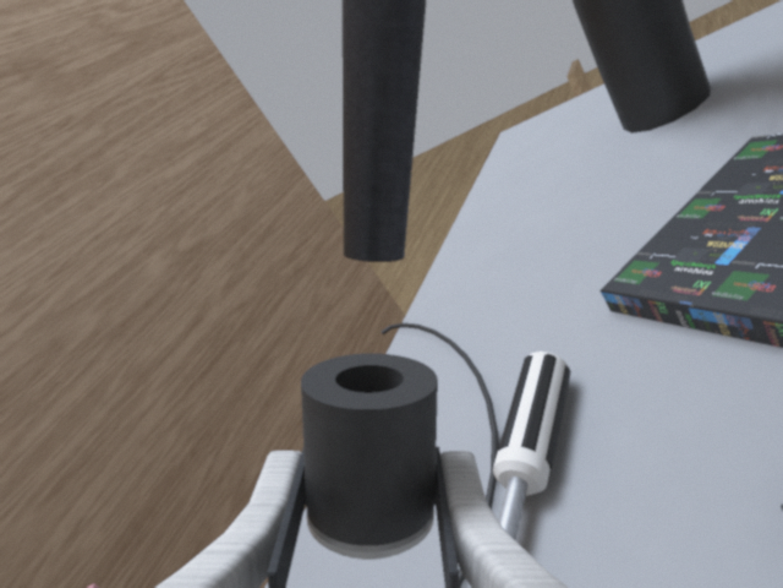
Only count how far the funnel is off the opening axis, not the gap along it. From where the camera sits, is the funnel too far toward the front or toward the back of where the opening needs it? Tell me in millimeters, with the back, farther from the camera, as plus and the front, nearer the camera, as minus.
-17.6 mm

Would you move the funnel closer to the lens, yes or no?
No

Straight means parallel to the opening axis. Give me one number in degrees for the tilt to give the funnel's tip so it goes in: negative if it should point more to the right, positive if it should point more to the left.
-3°

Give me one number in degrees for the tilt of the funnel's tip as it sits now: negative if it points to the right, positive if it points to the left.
+3°

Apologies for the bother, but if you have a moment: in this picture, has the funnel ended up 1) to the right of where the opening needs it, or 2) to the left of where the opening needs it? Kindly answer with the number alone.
1
